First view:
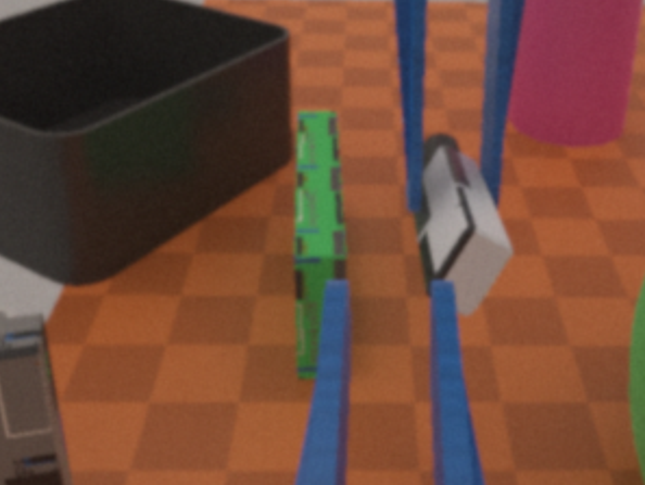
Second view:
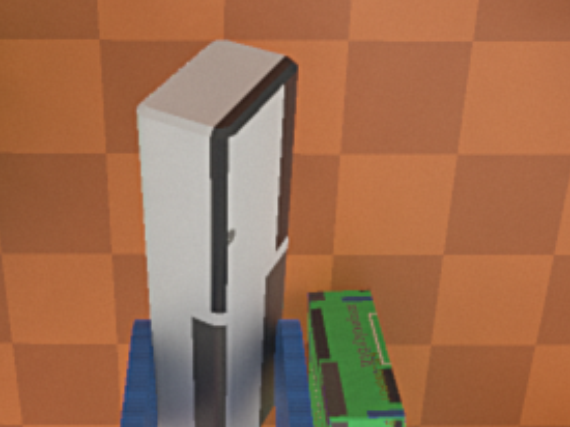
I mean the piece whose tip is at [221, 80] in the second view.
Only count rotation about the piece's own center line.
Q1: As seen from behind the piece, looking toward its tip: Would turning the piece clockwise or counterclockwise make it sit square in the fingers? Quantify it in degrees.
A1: 29° clockwise
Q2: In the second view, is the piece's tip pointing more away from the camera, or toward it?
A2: Toward
